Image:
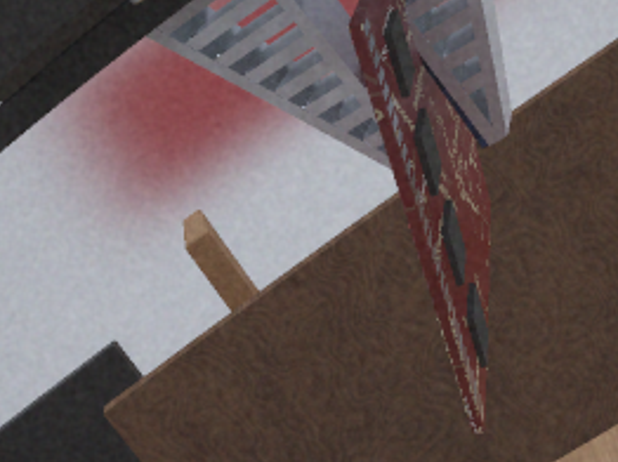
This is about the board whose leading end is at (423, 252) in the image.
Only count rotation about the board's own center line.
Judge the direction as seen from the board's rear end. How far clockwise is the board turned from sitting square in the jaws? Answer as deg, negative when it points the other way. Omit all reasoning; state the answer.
-20

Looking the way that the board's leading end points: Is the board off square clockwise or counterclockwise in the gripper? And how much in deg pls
20° counterclockwise
